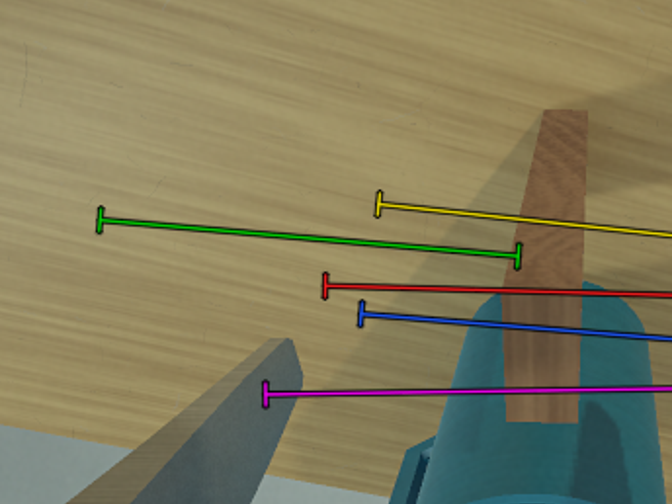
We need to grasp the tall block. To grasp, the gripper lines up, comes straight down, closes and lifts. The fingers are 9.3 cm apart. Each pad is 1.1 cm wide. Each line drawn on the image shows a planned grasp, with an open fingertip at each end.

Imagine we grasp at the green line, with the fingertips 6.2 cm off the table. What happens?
A finger hits the tall block on the way in.
